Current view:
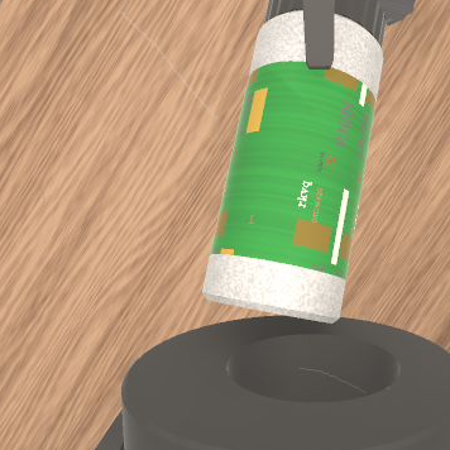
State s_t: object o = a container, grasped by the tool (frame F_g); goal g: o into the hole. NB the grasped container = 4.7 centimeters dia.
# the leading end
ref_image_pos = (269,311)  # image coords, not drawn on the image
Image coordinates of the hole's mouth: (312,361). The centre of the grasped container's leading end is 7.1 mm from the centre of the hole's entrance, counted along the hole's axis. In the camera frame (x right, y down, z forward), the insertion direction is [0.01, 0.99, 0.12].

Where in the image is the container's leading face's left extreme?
(207,299)
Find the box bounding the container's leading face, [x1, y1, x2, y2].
[206, 299, 332, 323]
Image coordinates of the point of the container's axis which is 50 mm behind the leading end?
(296,171)
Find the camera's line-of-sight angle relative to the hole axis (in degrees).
68°
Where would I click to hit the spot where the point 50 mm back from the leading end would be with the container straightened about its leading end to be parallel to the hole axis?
(267,162)
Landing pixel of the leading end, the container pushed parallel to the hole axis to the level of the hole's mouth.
(270,331)
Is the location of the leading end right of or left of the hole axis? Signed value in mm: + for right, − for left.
-13.1
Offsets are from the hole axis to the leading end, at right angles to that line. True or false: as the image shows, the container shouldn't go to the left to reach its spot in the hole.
True
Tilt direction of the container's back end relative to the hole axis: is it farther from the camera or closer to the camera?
Farther
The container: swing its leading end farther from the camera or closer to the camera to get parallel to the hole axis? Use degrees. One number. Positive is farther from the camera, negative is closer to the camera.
15
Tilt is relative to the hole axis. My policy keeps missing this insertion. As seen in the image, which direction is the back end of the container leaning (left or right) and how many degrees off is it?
Right, 11 degrees
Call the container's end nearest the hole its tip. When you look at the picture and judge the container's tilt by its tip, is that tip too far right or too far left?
The tip is too far left.
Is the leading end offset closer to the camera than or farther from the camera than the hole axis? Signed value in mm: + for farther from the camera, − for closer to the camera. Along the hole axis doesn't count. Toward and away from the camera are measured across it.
27.0
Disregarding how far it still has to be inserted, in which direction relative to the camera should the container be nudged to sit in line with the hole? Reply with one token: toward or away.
toward
